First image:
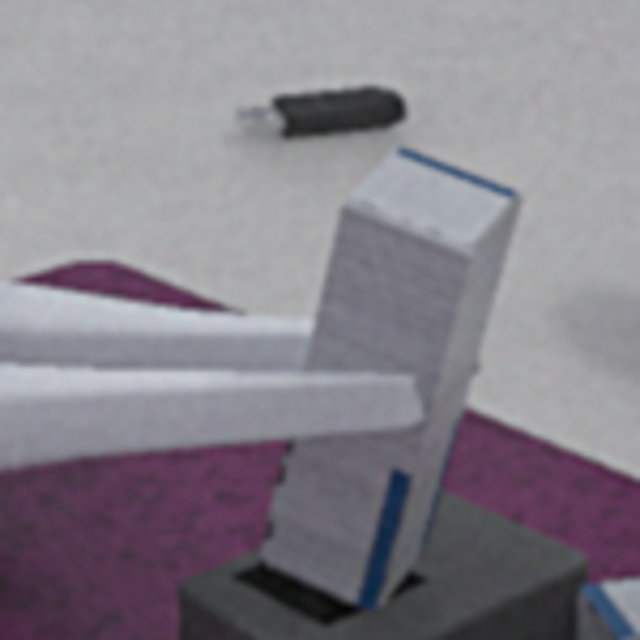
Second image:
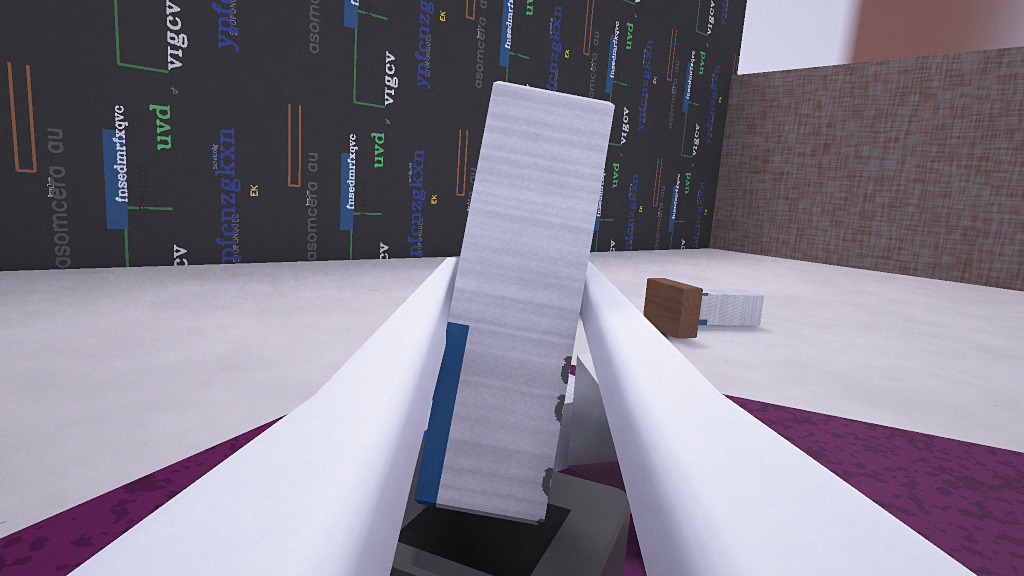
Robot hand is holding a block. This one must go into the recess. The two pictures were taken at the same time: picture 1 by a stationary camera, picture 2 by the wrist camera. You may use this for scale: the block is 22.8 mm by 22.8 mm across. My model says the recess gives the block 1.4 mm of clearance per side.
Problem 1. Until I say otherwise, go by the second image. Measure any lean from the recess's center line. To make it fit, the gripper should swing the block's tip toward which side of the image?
Right

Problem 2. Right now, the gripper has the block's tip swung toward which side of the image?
Left

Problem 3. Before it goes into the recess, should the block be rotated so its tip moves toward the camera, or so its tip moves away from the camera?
It should be rotated so its tip moves away from the camera.

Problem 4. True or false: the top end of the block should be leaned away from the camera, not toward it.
False

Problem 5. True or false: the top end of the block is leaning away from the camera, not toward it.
True

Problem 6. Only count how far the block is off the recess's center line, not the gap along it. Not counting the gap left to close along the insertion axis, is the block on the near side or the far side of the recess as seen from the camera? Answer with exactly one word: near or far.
far

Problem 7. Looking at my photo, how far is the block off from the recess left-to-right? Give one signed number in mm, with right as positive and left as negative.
-1.7 mm

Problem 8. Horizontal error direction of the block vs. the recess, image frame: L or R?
L

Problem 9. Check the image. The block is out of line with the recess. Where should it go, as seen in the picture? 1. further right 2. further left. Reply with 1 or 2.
1
